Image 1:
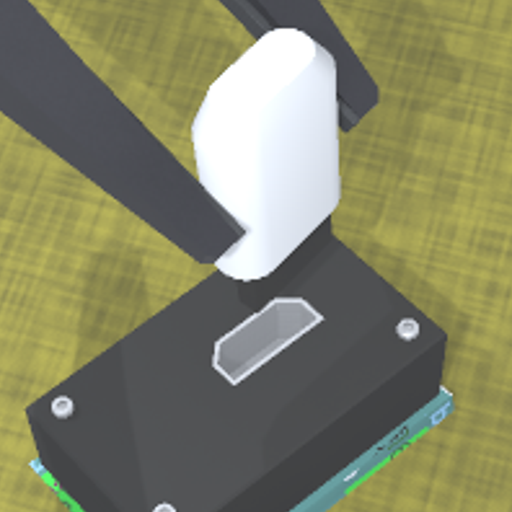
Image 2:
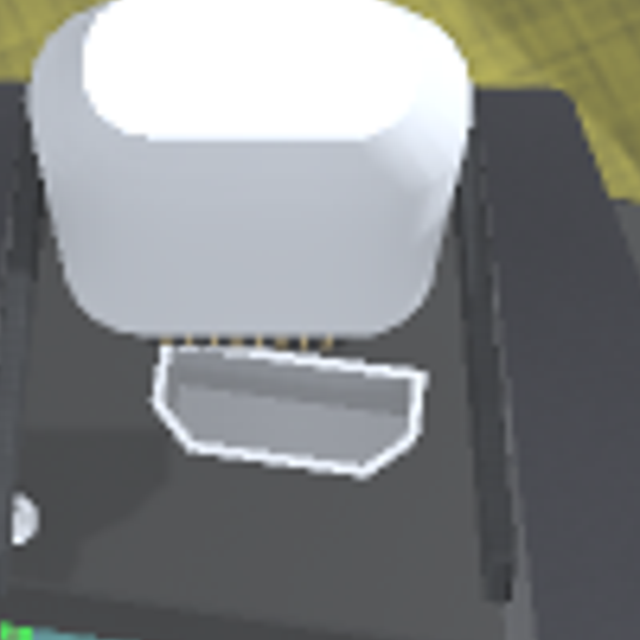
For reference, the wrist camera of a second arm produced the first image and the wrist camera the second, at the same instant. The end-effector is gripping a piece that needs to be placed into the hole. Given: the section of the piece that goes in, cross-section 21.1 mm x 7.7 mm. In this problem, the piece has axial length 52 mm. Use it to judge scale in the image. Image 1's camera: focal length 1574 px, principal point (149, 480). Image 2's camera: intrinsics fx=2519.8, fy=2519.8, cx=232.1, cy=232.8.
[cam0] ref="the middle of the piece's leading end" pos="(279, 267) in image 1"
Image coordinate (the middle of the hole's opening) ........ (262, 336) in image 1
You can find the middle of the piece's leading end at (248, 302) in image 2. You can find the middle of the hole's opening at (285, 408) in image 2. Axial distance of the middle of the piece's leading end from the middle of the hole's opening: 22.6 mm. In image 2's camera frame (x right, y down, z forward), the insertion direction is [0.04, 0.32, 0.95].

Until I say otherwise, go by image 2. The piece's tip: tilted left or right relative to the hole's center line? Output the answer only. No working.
Left

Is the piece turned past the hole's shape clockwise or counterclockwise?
counterclockwise

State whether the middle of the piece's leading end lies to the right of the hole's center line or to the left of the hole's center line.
Left

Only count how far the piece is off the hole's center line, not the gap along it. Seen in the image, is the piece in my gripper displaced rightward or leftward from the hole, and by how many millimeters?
Leftward, 2.3 mm

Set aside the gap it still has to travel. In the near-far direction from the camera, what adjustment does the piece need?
Move it nearer the camera.

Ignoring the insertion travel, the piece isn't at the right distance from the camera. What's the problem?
It's too far from the camera.

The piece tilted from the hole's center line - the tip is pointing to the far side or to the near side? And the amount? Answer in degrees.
Far side, 1.4°

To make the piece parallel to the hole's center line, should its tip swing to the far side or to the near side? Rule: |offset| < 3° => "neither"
neither
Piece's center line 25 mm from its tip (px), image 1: (271, 181)
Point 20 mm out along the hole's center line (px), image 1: (259, 276)
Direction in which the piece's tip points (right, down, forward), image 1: [0.13, 0.47, 0.87]
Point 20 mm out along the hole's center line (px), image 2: (280, 344)
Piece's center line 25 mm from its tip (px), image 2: (249, 204)
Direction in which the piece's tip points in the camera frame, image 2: [0.00, 0.30, 0.95]
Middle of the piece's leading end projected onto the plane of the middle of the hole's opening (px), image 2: (256, 377)
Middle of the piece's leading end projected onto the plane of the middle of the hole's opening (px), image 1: (281, 335)

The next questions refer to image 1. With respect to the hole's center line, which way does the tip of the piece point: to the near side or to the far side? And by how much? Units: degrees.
Far side, 0.8°

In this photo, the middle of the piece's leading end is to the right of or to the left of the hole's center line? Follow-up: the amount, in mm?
Right, 3.8 mm
